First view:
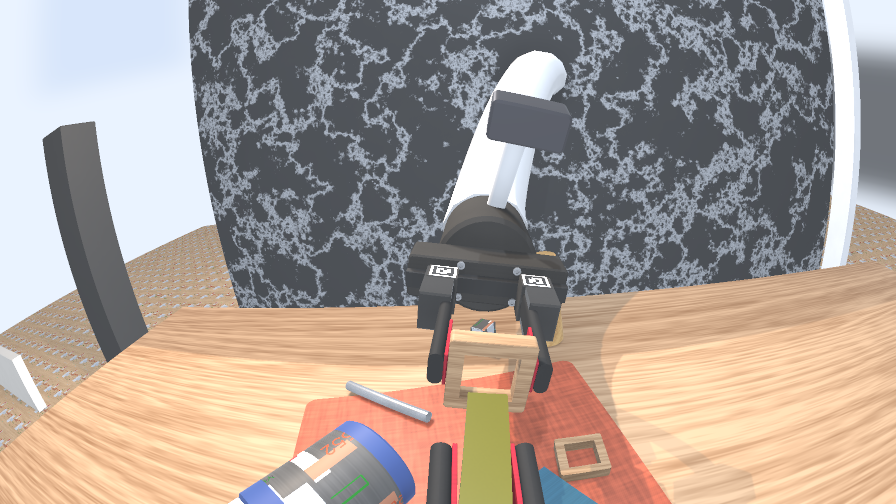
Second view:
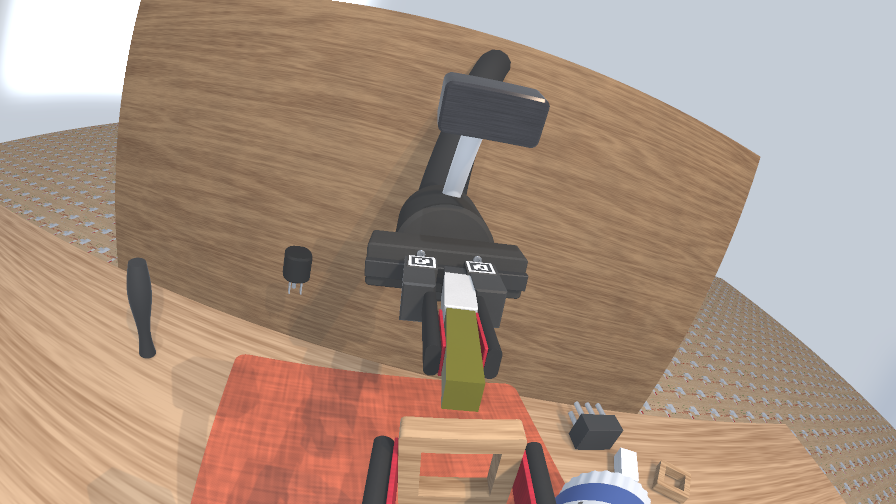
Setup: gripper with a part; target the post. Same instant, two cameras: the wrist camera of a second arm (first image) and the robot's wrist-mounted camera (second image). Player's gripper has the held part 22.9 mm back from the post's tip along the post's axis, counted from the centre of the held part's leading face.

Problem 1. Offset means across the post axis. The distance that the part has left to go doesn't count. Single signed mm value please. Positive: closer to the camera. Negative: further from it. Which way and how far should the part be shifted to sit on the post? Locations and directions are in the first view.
5.8
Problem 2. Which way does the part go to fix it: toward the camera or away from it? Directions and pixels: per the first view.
Toward the camera, 5.8 mm.
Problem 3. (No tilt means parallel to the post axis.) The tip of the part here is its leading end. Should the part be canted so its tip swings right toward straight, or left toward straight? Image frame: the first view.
Left
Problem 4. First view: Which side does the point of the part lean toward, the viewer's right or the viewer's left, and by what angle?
The viewer's right, 2°
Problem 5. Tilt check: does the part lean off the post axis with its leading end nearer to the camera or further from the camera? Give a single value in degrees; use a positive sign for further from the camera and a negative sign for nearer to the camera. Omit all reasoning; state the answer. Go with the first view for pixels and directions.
0
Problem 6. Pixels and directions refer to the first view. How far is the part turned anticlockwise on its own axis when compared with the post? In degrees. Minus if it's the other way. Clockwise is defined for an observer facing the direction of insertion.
3
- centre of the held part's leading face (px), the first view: x=489, y=379
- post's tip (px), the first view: x=486, y=407
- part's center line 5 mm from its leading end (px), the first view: x=489, y=372
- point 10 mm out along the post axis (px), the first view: x=486, y=389
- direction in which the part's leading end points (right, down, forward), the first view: [-0.07, 0.32, -0.94]
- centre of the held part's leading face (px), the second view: x=456, y=456
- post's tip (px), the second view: x=462, y=396
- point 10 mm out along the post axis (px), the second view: x=463, y=416
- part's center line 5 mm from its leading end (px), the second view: x=457, y=468
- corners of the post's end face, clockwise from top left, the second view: x=446, y=380, x=485, y=383, x=478, y=411, x=441, y=408
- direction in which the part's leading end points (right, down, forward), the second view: [-0.02, -0.33, 0.94]
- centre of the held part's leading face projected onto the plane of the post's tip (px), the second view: x=455, y=408
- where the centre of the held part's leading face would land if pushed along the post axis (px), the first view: x=489, y=419
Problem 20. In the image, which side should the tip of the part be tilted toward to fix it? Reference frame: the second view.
Right
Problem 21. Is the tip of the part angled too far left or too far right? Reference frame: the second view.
Too far left
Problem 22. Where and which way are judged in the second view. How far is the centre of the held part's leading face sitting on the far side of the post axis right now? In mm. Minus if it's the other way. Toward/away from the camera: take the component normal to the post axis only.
5.3
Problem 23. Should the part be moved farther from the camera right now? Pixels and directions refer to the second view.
No
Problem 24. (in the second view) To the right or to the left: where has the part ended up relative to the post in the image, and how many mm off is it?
To the left, 2.7 mm
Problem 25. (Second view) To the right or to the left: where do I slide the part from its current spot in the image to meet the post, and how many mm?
To the right, 2.7 mm
